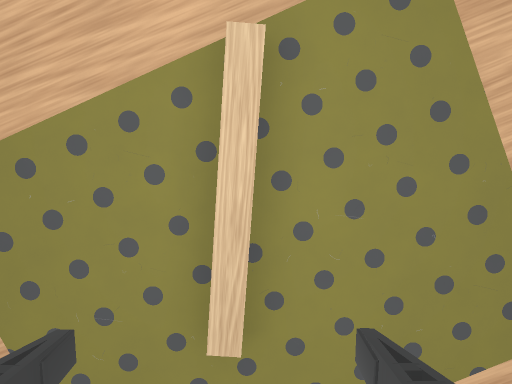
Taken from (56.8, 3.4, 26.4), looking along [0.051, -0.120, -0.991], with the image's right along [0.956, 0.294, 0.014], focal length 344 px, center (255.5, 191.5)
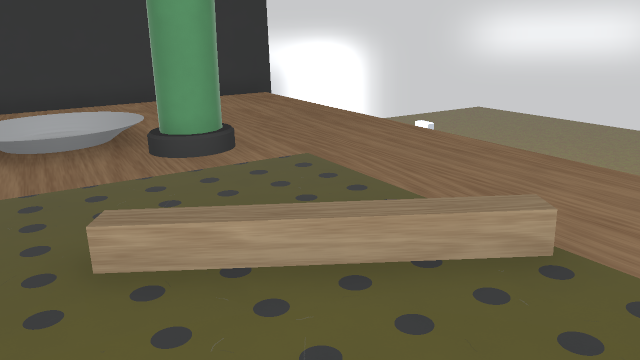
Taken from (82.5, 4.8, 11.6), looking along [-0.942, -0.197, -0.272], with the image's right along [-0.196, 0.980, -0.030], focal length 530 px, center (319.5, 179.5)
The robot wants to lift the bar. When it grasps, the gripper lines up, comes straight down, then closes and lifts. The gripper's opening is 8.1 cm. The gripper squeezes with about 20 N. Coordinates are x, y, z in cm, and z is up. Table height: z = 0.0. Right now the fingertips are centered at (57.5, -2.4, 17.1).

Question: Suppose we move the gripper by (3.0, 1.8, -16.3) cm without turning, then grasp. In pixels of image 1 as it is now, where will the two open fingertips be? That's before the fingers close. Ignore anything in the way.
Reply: (228, 211) and (335, 211)

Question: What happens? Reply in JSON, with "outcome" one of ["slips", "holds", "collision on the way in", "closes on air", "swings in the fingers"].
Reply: {"outcome": "collision on the way in"}

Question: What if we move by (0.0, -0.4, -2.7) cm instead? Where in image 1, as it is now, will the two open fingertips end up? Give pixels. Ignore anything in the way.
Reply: (109, 314) and (330, 313)

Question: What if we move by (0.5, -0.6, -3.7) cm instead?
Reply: (132, 309) and (335, 308)
